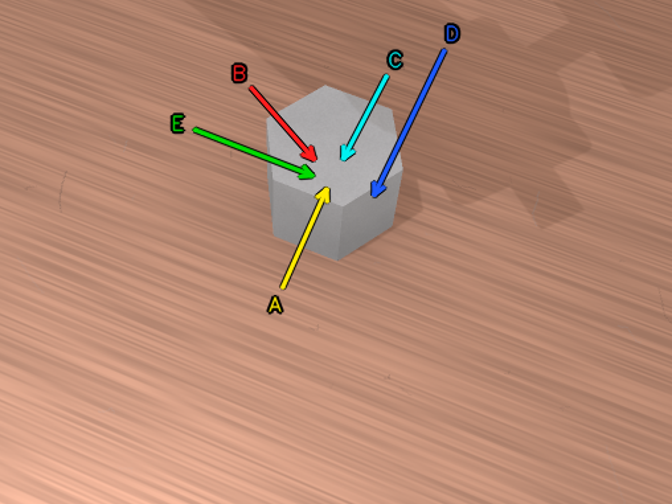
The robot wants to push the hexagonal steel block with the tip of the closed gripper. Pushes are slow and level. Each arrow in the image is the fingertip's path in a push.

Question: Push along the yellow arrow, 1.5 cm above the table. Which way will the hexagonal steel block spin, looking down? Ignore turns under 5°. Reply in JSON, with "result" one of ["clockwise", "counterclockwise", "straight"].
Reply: {"result": "straight"}

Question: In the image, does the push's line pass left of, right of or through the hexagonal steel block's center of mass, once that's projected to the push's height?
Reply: Through it

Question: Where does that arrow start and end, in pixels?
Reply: From (282, 287) to (326, 189)
